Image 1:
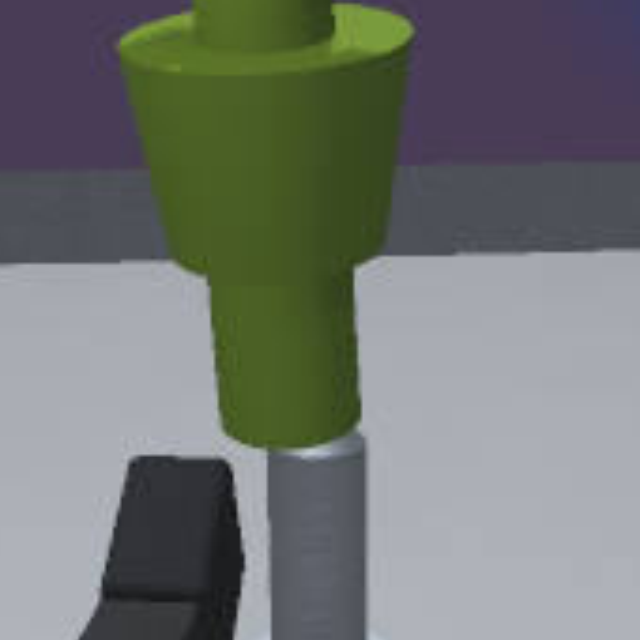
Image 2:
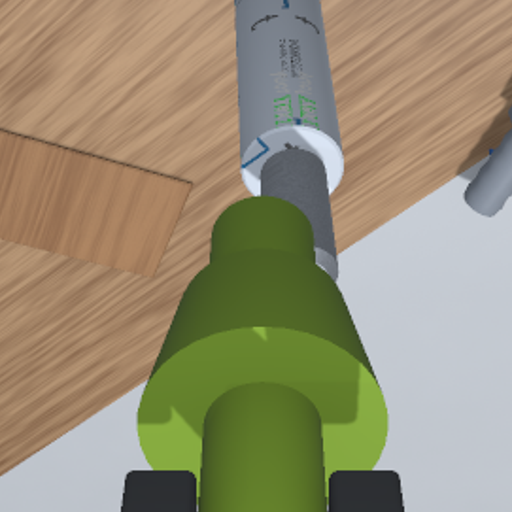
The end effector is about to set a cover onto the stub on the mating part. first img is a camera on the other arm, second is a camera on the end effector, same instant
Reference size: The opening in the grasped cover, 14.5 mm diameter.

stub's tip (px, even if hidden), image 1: (316,427)
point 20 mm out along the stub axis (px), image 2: (309,355)
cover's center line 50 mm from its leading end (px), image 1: (265,39)
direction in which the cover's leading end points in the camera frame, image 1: [0.02, 0.95, 0.31]
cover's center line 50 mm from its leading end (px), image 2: (262,426)
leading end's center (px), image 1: (291,419)
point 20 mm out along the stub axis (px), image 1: (315,287)
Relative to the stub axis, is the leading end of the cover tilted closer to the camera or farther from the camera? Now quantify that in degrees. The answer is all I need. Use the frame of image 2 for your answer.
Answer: farther, 8°
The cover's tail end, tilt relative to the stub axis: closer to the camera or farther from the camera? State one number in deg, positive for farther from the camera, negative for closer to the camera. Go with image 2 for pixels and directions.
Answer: -8
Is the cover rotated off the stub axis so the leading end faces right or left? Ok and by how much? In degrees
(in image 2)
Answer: right, 1°
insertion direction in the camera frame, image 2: [-0.04, -0.66, 0.75]
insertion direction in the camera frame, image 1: [-0.02, 0.98, 0.18]
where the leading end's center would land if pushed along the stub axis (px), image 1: (291,470)
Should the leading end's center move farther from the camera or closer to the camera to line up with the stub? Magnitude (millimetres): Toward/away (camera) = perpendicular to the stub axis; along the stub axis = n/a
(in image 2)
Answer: farther, 16.7 mm
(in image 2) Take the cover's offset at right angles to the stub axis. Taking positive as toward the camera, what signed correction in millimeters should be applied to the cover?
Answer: -16.7 mm
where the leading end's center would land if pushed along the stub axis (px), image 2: (261,214)
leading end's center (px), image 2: (262,239)
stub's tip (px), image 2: (302,280)
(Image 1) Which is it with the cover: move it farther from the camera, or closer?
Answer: Move it farther from the camera, 17.7 mm.
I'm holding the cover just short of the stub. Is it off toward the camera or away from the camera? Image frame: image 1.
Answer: It's off toward the camera.
